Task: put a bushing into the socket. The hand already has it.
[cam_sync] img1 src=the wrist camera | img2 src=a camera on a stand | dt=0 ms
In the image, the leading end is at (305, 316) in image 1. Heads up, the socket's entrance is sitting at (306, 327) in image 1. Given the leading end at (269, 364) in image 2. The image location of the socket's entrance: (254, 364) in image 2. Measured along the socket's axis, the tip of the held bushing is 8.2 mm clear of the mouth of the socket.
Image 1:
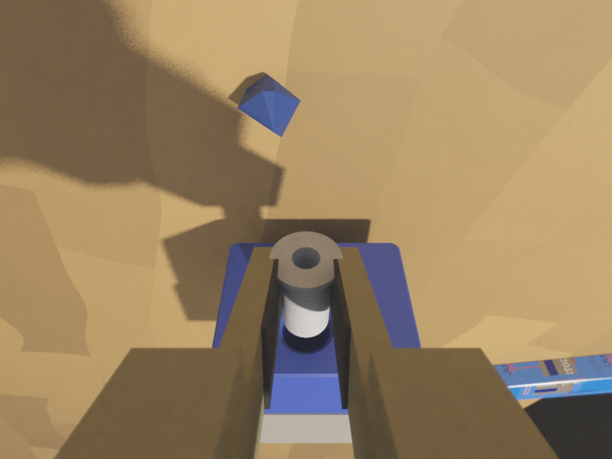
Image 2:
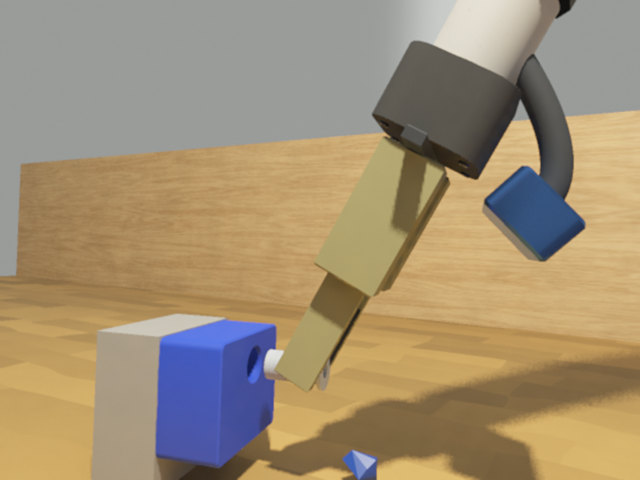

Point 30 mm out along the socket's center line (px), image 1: (306, 273)
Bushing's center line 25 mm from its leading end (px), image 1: (306, 268)
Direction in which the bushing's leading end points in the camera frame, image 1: [0.00, 0.70, 0.72]
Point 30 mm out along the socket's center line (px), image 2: (310, 370)
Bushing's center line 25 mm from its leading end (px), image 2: (316, 369)
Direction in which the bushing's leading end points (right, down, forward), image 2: [-0.96, -0.04, 0.28]
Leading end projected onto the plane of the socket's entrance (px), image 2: (254, 362)
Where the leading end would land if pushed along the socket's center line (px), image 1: (305, 329)
